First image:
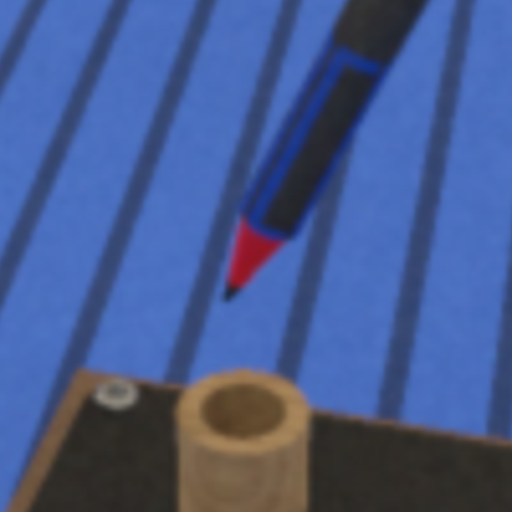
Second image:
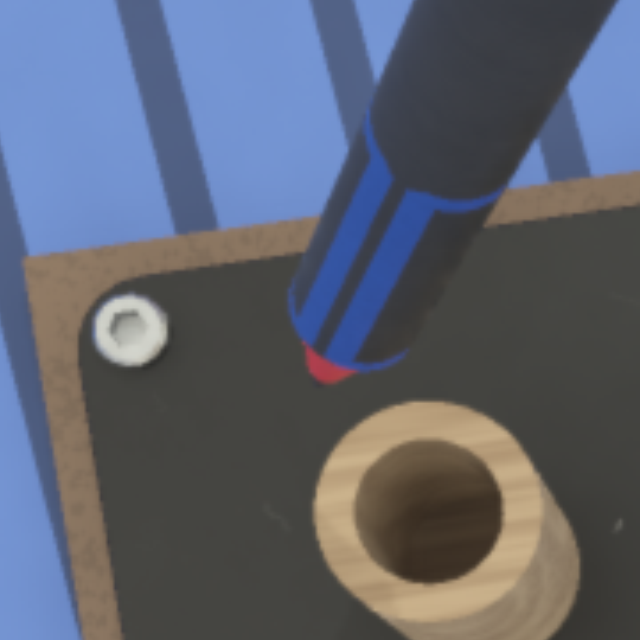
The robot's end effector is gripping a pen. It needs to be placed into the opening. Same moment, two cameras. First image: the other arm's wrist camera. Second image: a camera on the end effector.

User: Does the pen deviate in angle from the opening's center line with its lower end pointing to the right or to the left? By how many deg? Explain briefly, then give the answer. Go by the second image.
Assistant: Lower end at (318, 382)
50 mm back along its center line: (461, 101)
If it were straight, that would be at (104, 142)
The difference has a component of 338.9 px to the right
At about 18.25 px/mm, that's 338.9 / 18.25 = 18.6 mm
Its tail end leans asin(18.6 / 50) = 22° that way, so its lower end points to the left
Final answer: Left, 22°
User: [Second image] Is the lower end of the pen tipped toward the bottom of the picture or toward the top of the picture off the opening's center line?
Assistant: Down
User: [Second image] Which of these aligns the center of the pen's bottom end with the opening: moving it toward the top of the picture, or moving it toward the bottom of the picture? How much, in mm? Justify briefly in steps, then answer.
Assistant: Lower end at (318, 382), opening at (429, 511)
Gap along the axis ≈ 12.1 mm
Pushed straight in, it lands at (352, 421)
Its miss has a component of 88.8 px toward the top of the picture
Scale that way ≈ 12.05 px/mm
Offset = 88.8 / 12.05 = 7.4 mm
Final answer: Down, 7.4 mm
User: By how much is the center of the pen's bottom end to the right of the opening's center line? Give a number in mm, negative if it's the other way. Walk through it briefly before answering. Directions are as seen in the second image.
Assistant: Lower end at (318, 382), opening at (429, 511)
Gap along the axis ≈ 12.1 mm
Pushed straight in, it lands at (352, 421)
Its miss has a component of 77.9 px to the left
Scale that way ≈ 12.47 px/mm
Offset = 77.9 / 12.47 = 6.2 mm
Final answer: -6.2
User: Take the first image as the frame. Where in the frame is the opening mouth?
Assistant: (243, 410)
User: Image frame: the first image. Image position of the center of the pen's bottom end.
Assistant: (225, 301)
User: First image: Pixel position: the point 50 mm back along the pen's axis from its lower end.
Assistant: (378, 16)
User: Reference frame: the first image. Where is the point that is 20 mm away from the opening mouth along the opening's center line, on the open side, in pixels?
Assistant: (244, 295)
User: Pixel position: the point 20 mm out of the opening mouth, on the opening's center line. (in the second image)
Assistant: (377, 454)
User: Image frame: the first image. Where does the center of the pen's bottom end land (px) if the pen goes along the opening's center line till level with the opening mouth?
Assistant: (224, 368)
